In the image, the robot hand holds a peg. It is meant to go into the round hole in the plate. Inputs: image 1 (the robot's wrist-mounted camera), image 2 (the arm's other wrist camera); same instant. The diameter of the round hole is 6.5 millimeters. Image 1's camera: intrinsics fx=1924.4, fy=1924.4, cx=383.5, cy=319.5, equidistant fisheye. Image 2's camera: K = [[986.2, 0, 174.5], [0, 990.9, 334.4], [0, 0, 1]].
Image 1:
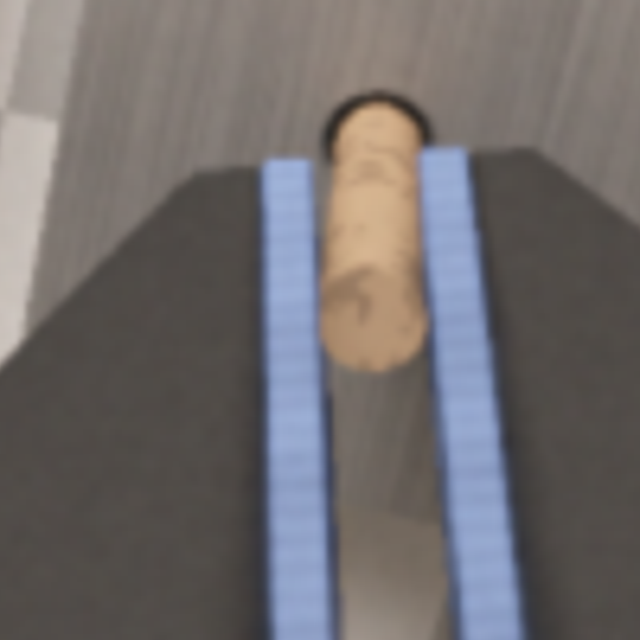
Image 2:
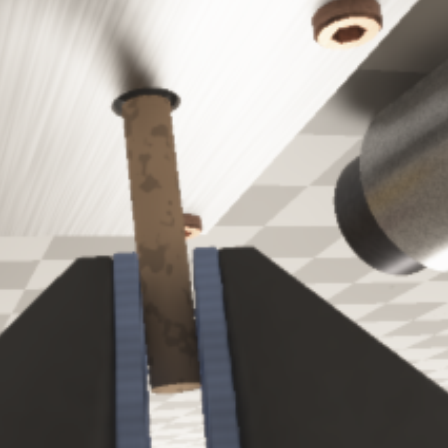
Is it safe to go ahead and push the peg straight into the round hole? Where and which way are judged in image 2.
Yes. It's lined up and straight, so slide it straight in.
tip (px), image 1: (379, 146)
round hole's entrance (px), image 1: (378, 148)
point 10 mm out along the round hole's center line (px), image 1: (376, 197)
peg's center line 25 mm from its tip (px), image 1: (372, 290)
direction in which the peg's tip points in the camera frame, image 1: [0.01, -0.36, 0.93]
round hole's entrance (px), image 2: (146, 104)
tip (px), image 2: (146, 106)
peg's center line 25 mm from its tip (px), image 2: (172, 347)
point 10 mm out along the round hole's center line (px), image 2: (156, 197)
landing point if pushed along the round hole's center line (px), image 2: (145, 105)
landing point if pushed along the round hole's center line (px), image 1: (379, 145)
